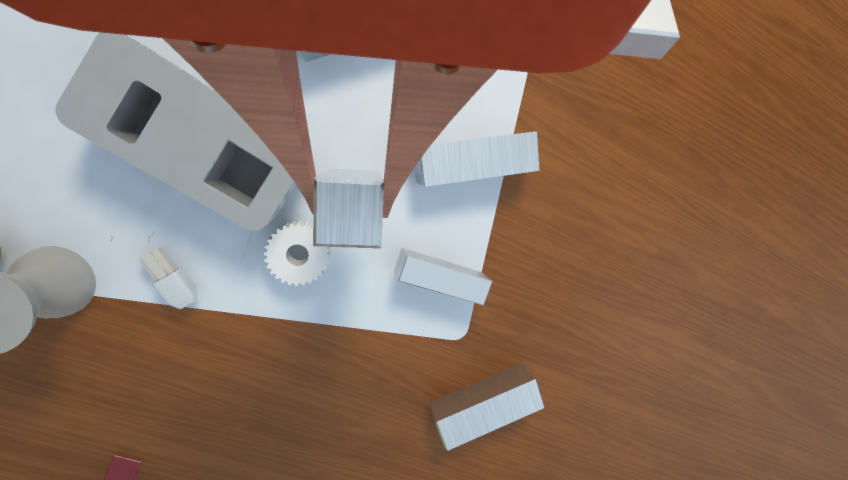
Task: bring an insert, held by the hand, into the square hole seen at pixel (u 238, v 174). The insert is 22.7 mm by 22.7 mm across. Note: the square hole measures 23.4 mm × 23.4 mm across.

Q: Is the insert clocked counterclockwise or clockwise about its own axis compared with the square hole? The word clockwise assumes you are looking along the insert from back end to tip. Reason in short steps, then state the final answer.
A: Across its tip, its midline runs from (334, 191) to (375, 193)
Matched to the square hole, that would run from (337, 181) to (372, 204)
So it's rolled about 30° counterclockwise
Answer: Counterclockwise
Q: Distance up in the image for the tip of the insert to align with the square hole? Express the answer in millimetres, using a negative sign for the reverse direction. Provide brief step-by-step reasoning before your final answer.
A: Tip at (355, 192), square hole at (238, 174)
Gap along the axis ≈ 12.4 mm
Pushed straight in, it lands at (354, 191)
Its miss has a component of 17.5 px down in the image
Scale that way ≈ 2.0 px/mm
Offset = 17.5 / 2.0 = 8.8 mm
Answer: 8.8
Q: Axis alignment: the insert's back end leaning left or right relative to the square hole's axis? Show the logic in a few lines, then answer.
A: Tip at (355, 192)
50 mm back along its center line: (350, 206)
If it were straight, that would be at (359, 202)
The difference has a component of 8.9 px left
At about 2.68 px/mm, that's 8.9 / 2.68 = 3.3 mm
Its back end leans asin(3.3 / 50) = 4° that way, so its tip points right
Answer: Left
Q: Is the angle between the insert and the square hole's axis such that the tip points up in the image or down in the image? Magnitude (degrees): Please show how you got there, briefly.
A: Tip at (355, 192)
50 mm back along its center line: (350, 206)
If it were straight, that would be at (359, 202)
The difference has a component of 3.3 px down in the image
At about 2.65 px/mm, that's 3.3 / 2.65 = 1.2 mm
Its back end leans asin(1.2 / 50) = 1° that way, so its tip points up in the image
Answer: Up, 1 degree
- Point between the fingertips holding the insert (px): (351, 211)
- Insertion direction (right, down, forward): [-0.19, -0.18, 0.96]
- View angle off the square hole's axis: 12 degrees
